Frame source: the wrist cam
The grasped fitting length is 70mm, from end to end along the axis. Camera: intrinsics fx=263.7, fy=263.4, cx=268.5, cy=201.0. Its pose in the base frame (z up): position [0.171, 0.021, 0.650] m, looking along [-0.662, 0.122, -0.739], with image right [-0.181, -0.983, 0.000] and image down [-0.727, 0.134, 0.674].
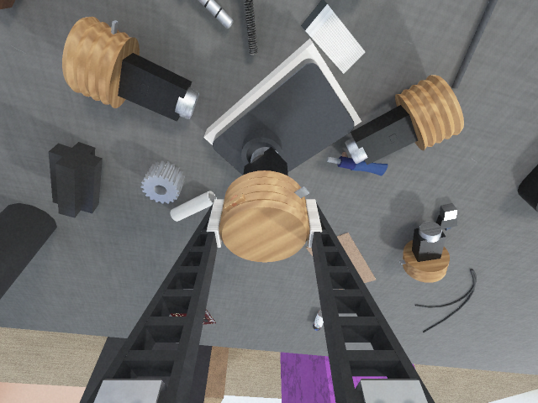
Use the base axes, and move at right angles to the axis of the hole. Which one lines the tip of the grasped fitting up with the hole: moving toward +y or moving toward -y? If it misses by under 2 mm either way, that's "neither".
+y
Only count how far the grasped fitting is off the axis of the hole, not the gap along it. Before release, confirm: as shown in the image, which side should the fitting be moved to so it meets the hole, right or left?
Left
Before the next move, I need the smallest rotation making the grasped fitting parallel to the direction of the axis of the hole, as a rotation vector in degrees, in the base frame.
[0, 0, 0]
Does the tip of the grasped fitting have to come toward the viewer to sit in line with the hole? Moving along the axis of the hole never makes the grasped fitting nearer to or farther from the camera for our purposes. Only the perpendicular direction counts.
no
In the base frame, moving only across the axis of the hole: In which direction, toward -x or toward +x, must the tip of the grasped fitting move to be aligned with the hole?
-x
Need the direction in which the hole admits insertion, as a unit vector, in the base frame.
[0.00, 0.00, -1.00]
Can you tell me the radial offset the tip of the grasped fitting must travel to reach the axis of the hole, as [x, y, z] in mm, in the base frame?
[-3.6, 3.5, 0.0]
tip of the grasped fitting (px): (265, 159)
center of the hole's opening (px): (261, 156)
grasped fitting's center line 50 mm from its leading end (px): (264, 209)
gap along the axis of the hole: 10 mm
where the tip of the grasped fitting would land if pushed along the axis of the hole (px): (265, 151)
